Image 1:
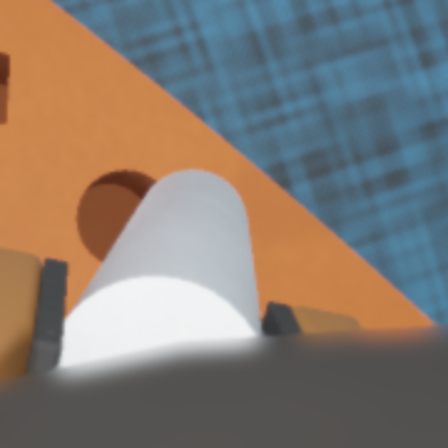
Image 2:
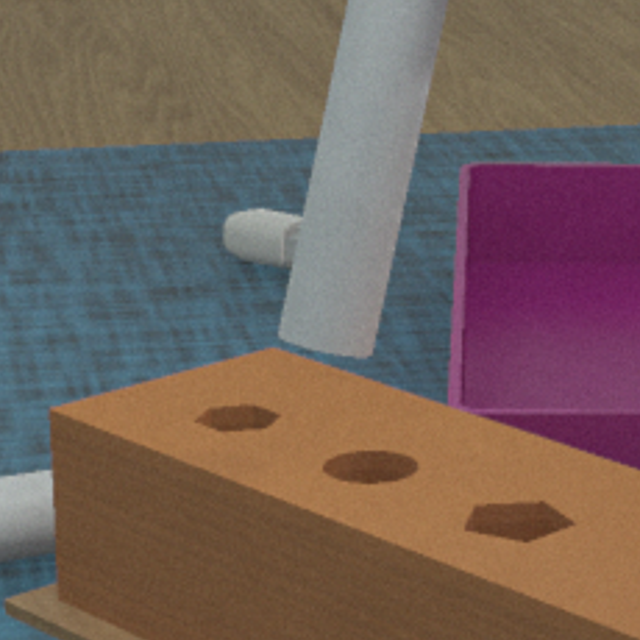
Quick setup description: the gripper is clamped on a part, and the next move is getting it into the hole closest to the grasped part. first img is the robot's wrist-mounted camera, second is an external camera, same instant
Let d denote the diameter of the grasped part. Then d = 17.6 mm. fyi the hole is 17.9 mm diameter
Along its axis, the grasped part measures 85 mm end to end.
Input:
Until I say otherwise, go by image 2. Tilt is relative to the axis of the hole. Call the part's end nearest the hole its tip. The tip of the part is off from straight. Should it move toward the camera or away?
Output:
away
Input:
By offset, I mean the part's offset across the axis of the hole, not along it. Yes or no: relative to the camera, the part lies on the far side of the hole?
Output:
Yes
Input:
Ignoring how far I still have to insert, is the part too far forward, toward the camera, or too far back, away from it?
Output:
It's too far back.
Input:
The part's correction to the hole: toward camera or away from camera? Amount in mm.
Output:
Toward camera, 2.9 mm.
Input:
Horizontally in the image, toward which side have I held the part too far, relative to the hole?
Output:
The left.
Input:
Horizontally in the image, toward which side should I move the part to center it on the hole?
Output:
The right.
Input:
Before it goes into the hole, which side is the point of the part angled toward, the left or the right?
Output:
It's angled toward the left.
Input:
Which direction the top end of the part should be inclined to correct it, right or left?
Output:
It should be inclined to the left.
